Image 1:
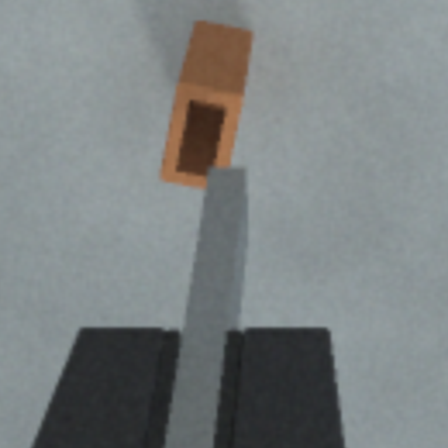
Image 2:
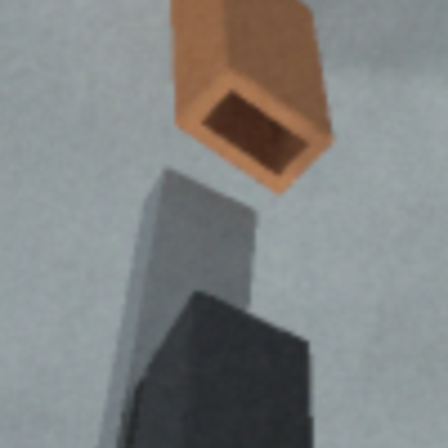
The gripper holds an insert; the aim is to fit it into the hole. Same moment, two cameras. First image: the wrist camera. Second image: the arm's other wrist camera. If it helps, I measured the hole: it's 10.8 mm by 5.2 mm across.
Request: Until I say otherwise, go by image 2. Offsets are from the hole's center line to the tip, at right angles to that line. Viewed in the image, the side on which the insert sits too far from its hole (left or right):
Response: Left

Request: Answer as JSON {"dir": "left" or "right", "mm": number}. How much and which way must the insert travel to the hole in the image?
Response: {"dir": "right", "mm": 6.1}

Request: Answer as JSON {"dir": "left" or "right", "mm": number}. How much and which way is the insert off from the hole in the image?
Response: {"dir": "left", "mm": 6.1}

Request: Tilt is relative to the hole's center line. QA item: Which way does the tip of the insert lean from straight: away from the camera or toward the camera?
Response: The tip leans 4° away from the camera.

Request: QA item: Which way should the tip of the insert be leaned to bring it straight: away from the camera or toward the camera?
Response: The tip should be leaned 4° toward the camera.

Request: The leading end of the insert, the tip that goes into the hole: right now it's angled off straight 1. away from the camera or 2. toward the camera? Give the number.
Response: 1

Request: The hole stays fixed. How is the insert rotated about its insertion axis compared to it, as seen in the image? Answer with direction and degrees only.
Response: counterclockwise 12 degrees

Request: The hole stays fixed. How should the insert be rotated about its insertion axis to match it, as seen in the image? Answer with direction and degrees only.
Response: clockwise 12 degrees

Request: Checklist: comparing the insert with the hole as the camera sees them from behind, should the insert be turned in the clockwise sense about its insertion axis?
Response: Yes

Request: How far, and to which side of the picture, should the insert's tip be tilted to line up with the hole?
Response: 6° to the left

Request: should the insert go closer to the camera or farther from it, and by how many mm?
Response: closer to the camera, 1.4 mm

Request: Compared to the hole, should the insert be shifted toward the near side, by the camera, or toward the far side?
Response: Toward the near side, 1.4 mm.
